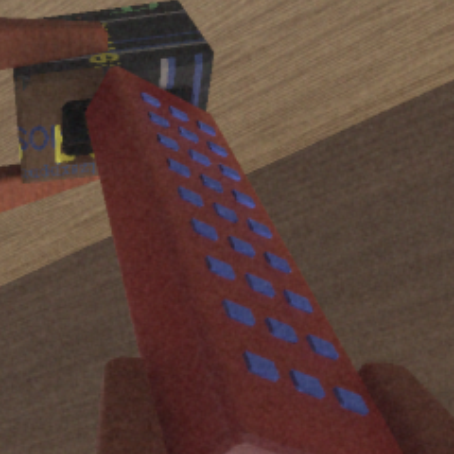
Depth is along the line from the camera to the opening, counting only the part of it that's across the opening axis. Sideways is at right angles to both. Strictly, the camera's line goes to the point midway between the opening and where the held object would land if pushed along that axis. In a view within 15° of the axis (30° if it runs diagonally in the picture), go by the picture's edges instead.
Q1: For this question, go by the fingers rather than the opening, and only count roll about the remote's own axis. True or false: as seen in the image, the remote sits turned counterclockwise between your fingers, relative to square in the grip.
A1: False
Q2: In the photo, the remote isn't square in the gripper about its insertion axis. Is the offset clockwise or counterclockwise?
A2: Clockwise
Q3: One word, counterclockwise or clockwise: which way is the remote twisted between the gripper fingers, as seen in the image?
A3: clockwise
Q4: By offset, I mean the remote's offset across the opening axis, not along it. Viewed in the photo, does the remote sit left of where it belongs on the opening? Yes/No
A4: No
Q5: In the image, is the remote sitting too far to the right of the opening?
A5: Yes
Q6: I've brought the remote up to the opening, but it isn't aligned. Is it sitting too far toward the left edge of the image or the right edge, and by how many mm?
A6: The right edge, 7.2 mm
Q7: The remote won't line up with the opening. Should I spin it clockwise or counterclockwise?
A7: Spin it 31° counterclockwise.
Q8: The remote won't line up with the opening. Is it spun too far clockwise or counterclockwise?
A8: It's spun 31° too far clockwise.
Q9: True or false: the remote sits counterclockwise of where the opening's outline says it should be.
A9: False.
